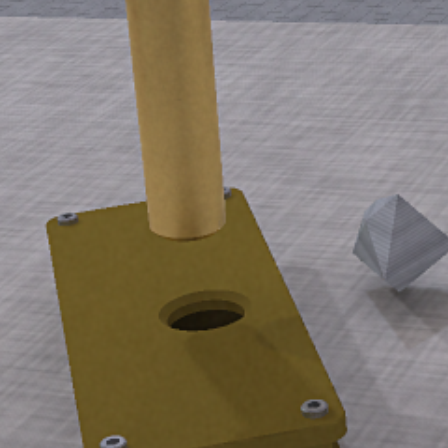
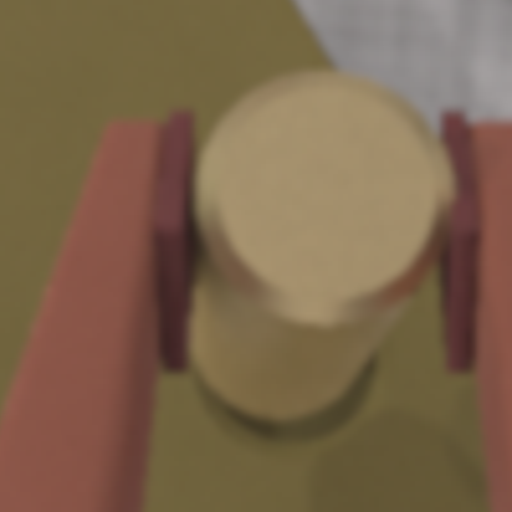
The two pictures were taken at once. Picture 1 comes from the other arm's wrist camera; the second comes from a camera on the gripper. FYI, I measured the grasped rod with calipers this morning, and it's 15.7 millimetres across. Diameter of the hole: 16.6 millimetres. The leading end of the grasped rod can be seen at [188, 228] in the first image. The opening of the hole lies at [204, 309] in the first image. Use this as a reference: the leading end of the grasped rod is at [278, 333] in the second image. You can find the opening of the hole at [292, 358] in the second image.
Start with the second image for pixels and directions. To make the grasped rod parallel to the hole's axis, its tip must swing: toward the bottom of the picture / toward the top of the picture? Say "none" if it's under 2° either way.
none

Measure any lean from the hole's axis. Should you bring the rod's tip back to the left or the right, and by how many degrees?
The right, 4°

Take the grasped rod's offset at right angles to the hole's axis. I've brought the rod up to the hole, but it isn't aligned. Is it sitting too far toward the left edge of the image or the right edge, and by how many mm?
The left edge, 1.1 mm

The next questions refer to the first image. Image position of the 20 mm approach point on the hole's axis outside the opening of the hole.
[191, 220]

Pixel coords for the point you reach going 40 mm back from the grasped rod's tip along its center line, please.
[170, 31]

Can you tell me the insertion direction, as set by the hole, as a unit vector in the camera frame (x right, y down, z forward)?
[0.10, 0.82, 0.57]

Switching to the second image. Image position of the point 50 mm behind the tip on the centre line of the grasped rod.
[310, 239]

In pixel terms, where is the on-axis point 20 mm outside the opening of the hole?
[290, 331]

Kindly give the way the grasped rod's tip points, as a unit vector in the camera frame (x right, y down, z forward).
[-0.06, 0.19, 0.98]

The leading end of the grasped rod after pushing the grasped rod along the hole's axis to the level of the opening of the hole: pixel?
[281, 357]

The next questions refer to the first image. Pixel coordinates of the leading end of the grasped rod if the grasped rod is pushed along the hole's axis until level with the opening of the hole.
[200, 309]

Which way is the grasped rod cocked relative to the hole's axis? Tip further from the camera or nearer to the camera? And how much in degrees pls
Further, 2°

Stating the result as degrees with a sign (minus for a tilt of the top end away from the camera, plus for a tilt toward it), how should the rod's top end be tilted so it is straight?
-2°
